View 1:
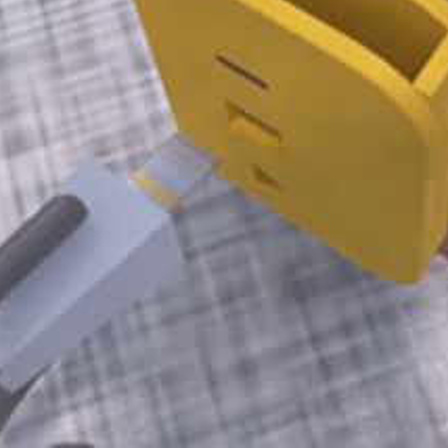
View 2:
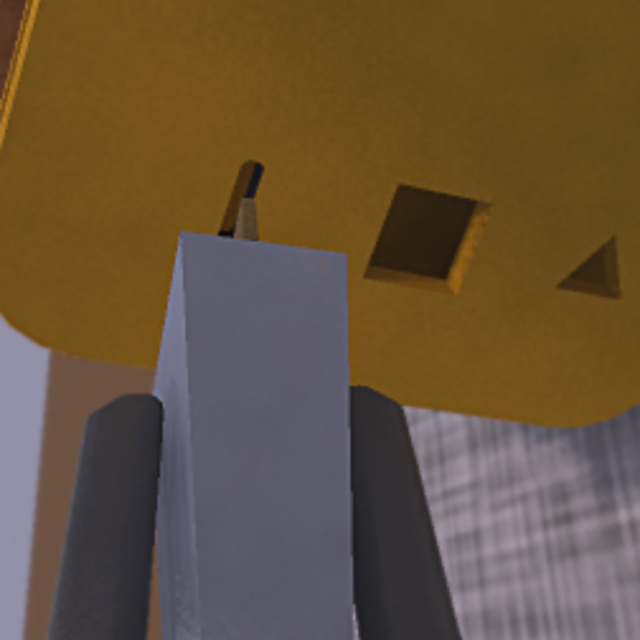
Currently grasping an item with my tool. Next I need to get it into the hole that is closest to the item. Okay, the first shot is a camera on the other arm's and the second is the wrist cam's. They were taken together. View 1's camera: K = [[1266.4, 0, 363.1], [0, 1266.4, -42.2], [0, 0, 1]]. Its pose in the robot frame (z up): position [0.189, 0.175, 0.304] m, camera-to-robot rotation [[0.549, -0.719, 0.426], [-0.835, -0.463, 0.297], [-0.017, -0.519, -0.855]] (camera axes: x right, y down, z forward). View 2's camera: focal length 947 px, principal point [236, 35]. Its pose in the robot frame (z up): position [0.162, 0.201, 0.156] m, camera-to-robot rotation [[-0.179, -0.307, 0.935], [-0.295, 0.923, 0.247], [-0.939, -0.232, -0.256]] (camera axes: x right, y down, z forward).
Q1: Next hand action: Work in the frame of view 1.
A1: Tilt the item's tail end 8° to the right and 6° away from the viewer, pivoting on its tip. Roll it 8° clockwise, as seen from its tail end. Shift the item 0.19 cm to the left and 0.49 cm away from the viewer. Then slide it straight in.
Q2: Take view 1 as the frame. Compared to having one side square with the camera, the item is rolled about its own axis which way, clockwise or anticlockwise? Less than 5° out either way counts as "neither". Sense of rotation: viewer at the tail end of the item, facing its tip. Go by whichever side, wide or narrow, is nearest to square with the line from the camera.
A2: Anticlockwise
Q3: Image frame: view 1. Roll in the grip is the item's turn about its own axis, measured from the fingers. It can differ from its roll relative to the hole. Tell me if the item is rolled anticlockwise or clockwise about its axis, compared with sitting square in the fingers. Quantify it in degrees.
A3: Clockwise, 11°
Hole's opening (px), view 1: [242, 72]
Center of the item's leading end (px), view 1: [200, 146]
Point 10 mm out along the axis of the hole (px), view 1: [203, 121]
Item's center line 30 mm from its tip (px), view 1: [48, 293]
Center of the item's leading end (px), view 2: [240, 238]
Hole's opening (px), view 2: [240, 203]
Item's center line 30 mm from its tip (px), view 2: [251, 519]
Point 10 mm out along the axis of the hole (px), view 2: [259, 253]
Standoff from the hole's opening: 1.46 cm
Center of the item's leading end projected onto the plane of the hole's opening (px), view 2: [214, 167]
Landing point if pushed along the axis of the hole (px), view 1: [257, 72]
